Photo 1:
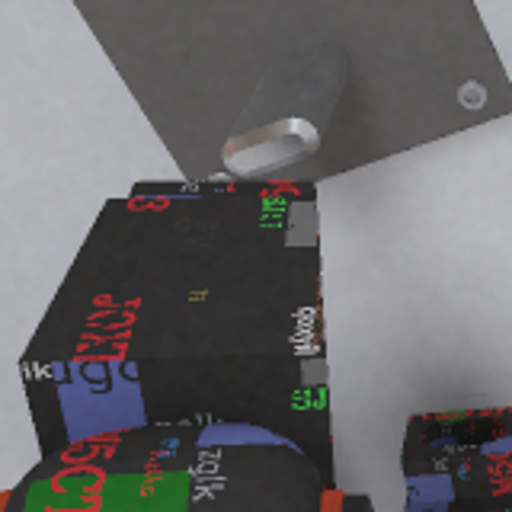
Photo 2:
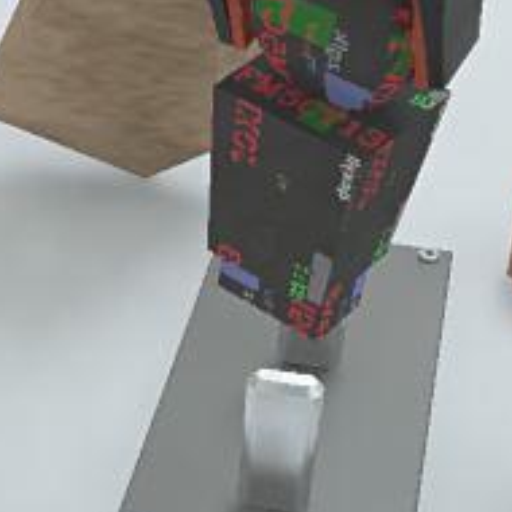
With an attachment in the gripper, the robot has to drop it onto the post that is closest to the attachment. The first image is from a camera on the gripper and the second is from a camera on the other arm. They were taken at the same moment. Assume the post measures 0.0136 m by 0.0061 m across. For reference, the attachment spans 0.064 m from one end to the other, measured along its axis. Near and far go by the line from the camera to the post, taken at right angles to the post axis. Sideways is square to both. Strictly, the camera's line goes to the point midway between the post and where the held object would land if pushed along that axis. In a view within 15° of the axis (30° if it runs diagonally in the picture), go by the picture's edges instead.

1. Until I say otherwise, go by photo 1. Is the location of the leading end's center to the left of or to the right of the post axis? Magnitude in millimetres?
left, 0.2 mm
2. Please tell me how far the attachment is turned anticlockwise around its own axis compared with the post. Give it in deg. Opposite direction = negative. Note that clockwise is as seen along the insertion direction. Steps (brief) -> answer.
Across its leading end, its midline runs from (139, 227) to (318, 224)
Matched to the post, that would run from (152, 257) to (308, 194)
So it's rolled about 25° clockwise
Answer: -25
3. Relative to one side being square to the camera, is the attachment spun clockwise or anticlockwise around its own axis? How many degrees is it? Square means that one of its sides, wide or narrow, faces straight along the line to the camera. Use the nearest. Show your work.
Across its leading end, its midline runs from (139, 227) to (318, 224)
Square to the camera, that would run from (138, 210) to (317, 240)
So it's rolled about 13° anticlockwise
Answer: anticlockwise, 13 deg
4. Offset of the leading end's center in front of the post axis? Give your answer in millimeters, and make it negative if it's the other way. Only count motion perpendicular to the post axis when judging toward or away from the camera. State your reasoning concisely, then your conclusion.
Photo 1: leading end at (230, 226), post at (267, 152)
Photo 2: leading end at (287, 294), post at (286, 377)
Let g be the gap along the axis, d the offset away from photo 1's camera, and s the offset to the right in photo 1
s ≈ -0.2 mm
In photo 1 it looks 10.0 mm out along the axis: 0.49 g + 0.87 d = 10.0
In photo 2 it looks 13.7 mm out along the axis: 0.81 g - 0.33 d - 0.49 s = 13.7
Solving: g = 17.5 mm, d = 1.7 mm
Answer: -1.7
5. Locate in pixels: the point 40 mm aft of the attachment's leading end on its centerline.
(191, 455)
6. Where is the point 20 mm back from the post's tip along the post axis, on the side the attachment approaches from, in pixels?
(231, 227)
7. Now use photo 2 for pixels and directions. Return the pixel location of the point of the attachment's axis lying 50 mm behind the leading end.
(347, 29)
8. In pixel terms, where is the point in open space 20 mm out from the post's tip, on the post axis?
(297, 280)
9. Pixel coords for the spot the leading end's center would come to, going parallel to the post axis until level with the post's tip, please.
(278, 379)
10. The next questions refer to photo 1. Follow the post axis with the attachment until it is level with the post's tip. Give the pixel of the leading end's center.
(262, 161)
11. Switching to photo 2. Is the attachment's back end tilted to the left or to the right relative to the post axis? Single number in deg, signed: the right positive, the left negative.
5
